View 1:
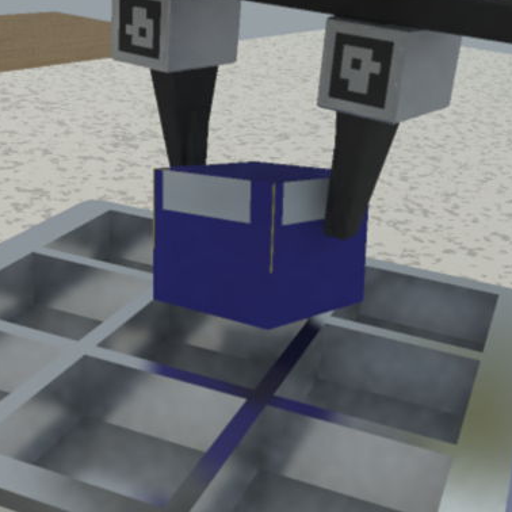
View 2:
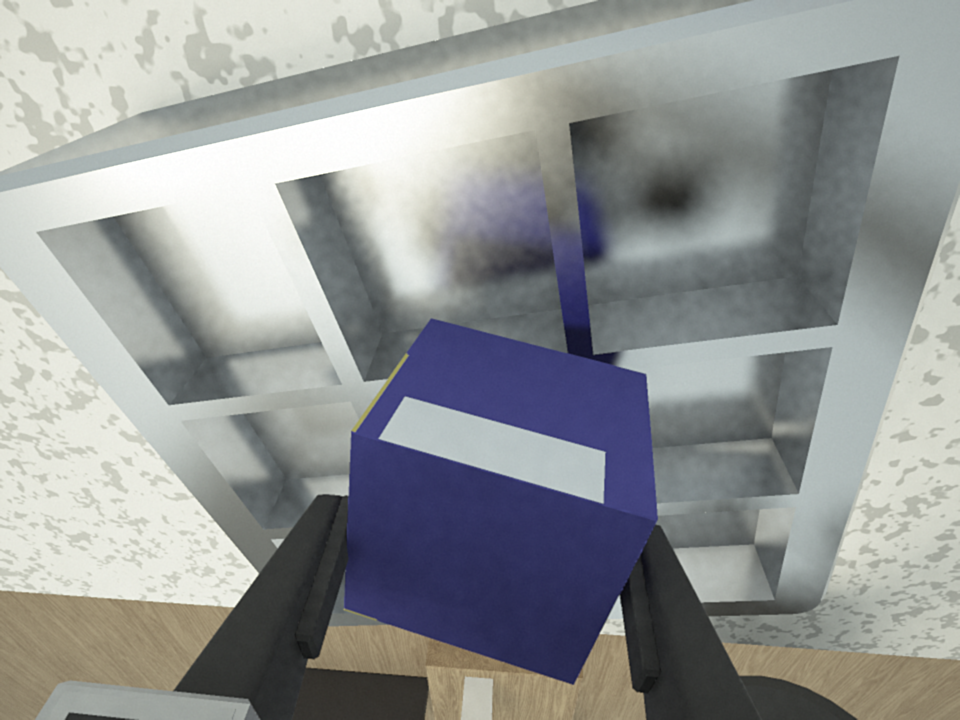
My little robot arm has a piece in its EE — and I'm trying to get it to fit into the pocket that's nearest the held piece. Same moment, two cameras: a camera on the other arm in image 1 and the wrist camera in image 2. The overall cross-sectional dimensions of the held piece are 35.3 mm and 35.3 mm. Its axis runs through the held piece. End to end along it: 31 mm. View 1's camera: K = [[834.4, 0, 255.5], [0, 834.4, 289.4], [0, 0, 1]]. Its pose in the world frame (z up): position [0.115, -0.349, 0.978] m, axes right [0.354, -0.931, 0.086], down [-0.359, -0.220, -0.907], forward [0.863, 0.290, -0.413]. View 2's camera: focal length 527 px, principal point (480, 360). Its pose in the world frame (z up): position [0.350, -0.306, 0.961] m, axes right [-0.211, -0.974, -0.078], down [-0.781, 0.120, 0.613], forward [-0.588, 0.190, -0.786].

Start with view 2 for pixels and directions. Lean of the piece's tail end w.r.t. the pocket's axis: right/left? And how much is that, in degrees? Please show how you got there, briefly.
Leading end at (514, 429)
30 mm back along its center line: (475, 568)
If it were straight, that would be at (509, 591)
The difference has a component of 34.7 px left
At about 7.65 px/mm, that's 34.7 / 7.65 = 4.5 mm
Its tail end leans asin(4.5 / 30) = 9° that way, so its leading end points right
So: 9° left

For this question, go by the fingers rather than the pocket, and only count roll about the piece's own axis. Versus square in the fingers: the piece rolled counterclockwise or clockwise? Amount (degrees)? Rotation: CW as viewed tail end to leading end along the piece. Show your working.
Across its leading end, its midline runs from (420, 402) to (613, 456)
Square in the fingers, that would run from (419, 411) to (615, 447)
So it's rolled about 7° clockwise
So: 7° clockwise

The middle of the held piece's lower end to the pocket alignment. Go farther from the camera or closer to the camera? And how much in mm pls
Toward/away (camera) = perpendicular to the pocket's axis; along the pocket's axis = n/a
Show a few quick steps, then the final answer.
View 2: leading end at (514, 429), pocket at (488, 457)
View 1: leading end at (259, 300), pocket at (207, 331)
Let g be the gap along the axis, d the offset away from view 2's camera, and s the offset to the right in view 2
s ≈ 4.7 mm
In view 2 it looks -5.3 mm out along the axis: 0.75 g + 0.66 d - 0.02 s = -5.3
In view 1 it looks 8.1 mm out along the axis: 0.89 g - 0.38 d - 0.27 s = 8.1
Solving: g = 4.8 mm, d = -13.4 mm
So: 13.4 mm farther

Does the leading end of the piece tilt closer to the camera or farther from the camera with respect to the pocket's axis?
farther

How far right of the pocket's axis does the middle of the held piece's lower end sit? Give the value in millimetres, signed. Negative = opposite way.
4.7

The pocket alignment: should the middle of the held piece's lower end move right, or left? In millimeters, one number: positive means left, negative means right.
4.7

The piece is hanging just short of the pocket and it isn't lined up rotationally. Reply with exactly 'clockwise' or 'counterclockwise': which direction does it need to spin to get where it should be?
counterclockwise

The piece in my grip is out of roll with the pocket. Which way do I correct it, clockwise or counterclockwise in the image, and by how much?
Counterclockwise, by 21°.

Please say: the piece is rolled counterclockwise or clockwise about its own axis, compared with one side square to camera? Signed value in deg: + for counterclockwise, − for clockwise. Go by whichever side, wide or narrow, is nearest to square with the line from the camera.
1
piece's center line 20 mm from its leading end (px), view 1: (261, 216)
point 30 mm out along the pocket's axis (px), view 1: (216, 207)
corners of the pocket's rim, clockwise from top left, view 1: (95, 346), (170, 285), (308, 318), (254, 389)
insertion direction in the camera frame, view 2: [0.08, -0.61, 0.79]
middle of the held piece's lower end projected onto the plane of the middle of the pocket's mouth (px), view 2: (515, 410)
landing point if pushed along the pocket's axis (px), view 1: (257, 319)

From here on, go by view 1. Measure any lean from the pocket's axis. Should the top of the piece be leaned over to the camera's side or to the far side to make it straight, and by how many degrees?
To the camera's side, 11 degrees.

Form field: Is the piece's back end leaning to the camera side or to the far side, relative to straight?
The back end leans 11° to the far side.
